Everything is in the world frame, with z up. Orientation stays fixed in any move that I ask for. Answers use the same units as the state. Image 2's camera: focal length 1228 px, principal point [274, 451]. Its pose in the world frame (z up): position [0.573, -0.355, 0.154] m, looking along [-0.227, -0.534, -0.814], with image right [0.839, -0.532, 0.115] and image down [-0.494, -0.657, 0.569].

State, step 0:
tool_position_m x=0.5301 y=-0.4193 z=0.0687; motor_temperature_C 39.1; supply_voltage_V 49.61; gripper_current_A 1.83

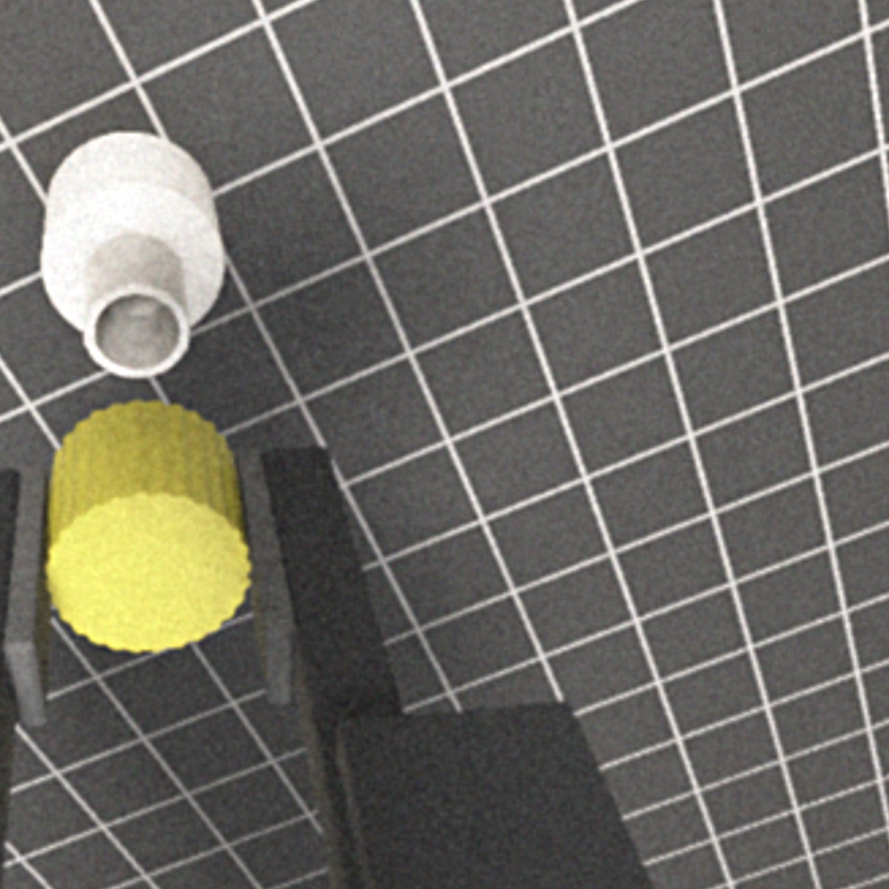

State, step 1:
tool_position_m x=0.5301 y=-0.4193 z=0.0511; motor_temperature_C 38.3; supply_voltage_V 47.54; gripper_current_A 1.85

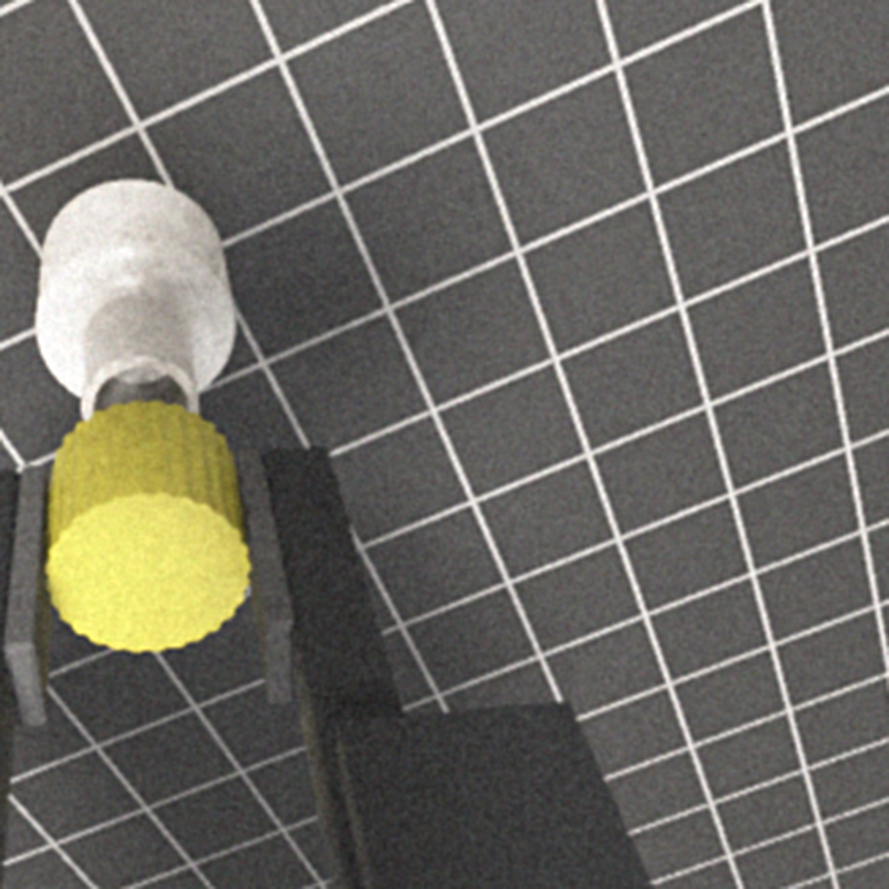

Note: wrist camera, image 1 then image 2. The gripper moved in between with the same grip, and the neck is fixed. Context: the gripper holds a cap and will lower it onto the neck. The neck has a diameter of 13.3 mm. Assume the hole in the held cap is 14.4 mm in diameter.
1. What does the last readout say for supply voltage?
47.54 V
